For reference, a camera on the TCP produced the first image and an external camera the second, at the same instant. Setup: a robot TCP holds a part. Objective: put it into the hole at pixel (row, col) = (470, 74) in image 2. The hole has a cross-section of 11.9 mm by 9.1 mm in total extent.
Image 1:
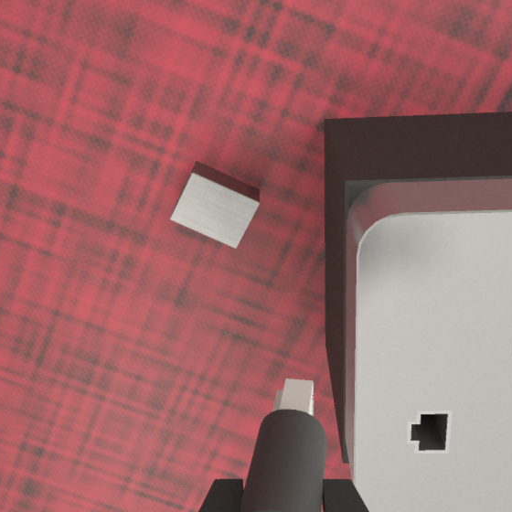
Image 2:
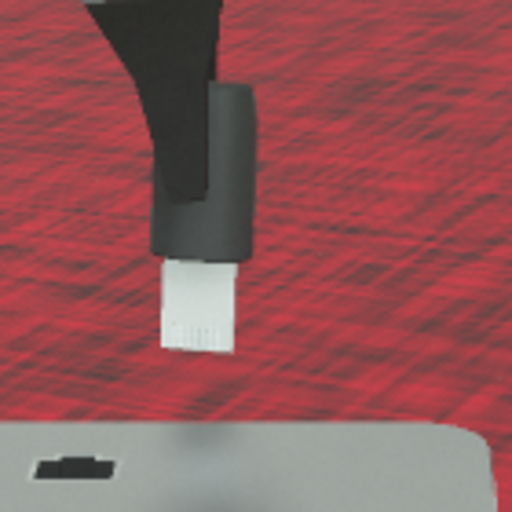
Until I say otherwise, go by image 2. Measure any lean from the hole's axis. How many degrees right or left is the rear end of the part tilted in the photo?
6° right.
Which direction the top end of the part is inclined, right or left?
It is inclined to the right.
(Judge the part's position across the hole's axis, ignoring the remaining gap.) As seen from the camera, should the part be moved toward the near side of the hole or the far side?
near
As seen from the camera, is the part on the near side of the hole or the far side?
far
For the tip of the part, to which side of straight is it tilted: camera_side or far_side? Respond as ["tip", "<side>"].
["tip", "camera_side"]
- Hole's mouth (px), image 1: x=433, y=432
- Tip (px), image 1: x=299, y=399
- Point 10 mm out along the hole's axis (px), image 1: x=443, y=462
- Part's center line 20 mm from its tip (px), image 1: x=290, y=456
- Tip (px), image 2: x=197, y=347
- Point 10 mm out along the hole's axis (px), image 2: x=70, y=407
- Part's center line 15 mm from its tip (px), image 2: x=201, y=255
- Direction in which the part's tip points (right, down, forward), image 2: [-0.04, 1.00, -0.01]
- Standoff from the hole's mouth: 7 mm
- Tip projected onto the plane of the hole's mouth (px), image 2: x=199, y=390
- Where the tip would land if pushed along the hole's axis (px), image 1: x=298, y=380
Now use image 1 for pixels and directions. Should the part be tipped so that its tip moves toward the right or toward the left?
Its tip should move toward the left.
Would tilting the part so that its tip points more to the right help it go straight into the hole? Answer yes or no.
no
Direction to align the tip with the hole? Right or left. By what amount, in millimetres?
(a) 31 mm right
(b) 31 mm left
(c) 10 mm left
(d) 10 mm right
a
